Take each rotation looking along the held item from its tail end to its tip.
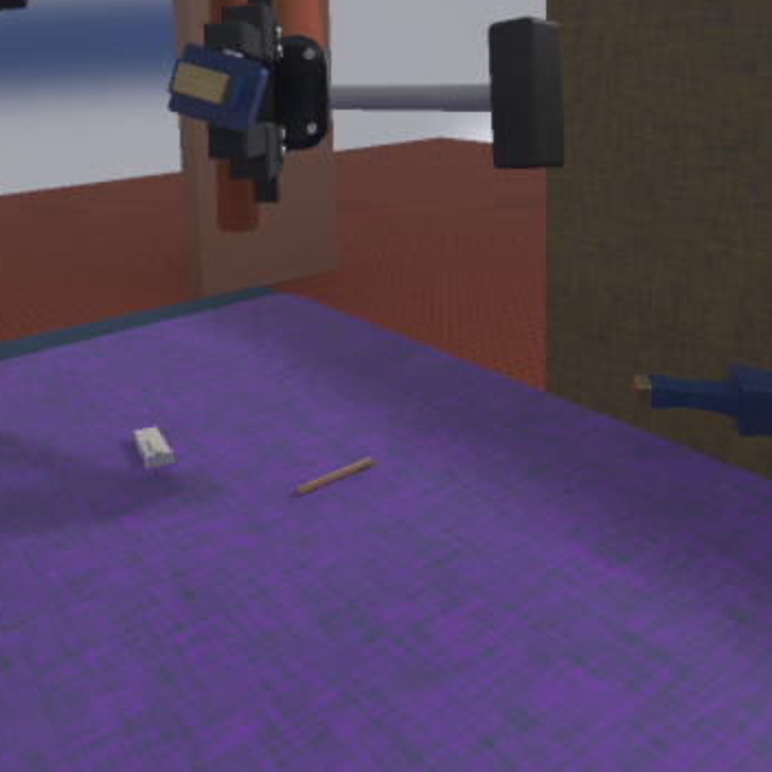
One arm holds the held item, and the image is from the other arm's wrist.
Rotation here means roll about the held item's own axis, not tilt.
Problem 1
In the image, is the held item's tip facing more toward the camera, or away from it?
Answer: toward

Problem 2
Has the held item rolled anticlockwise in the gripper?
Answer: yes
